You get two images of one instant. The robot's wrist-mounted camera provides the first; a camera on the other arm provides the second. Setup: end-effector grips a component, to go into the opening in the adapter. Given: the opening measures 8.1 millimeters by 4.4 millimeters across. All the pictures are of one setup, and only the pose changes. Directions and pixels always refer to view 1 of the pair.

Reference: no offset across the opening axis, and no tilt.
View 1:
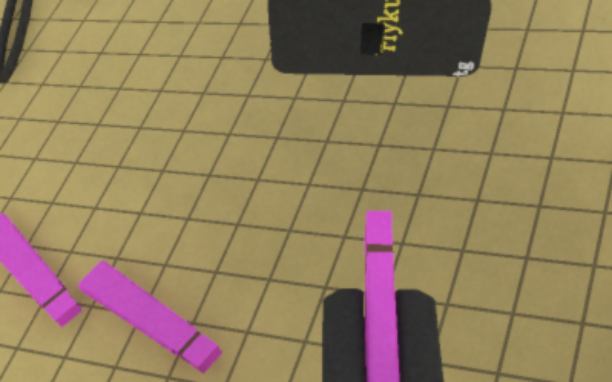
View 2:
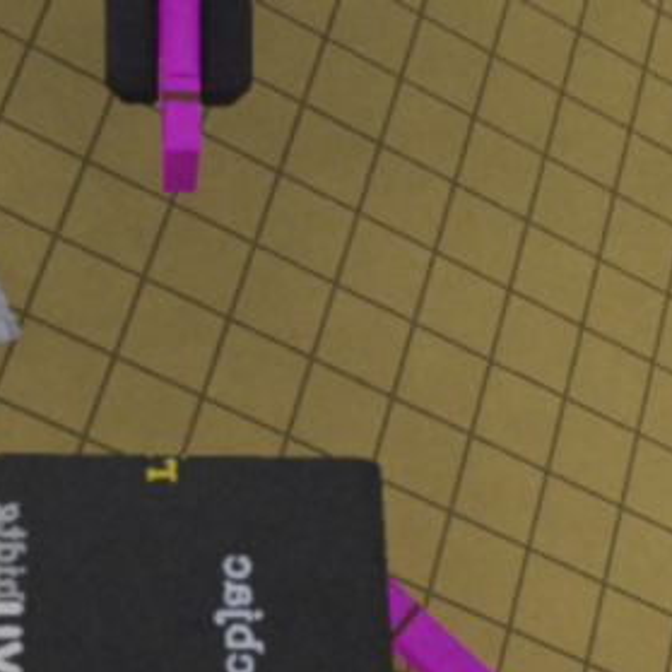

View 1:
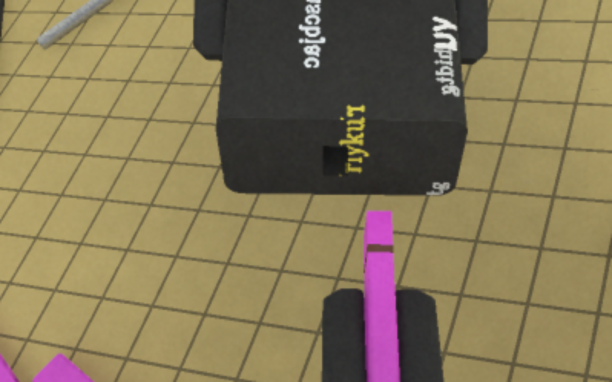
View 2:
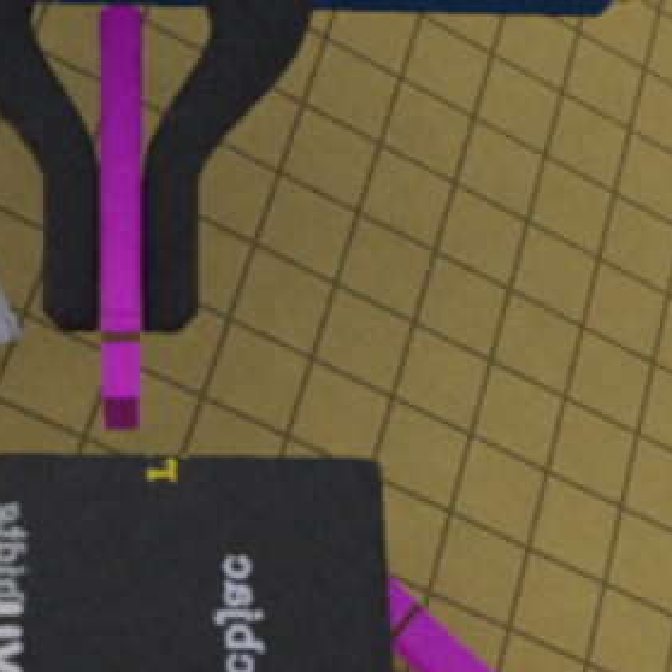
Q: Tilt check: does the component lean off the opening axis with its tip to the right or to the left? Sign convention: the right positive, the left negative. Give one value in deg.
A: 0

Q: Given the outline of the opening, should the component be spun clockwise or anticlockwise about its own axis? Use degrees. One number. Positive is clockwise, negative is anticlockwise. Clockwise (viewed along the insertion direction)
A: -2

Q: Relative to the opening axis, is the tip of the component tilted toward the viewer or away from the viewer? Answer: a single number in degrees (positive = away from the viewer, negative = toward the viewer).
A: 0

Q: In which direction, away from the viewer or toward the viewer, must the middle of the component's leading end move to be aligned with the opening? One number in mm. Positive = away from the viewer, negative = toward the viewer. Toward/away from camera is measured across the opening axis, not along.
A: -2.1

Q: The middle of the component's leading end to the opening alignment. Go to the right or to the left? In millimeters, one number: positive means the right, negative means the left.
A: -6.9
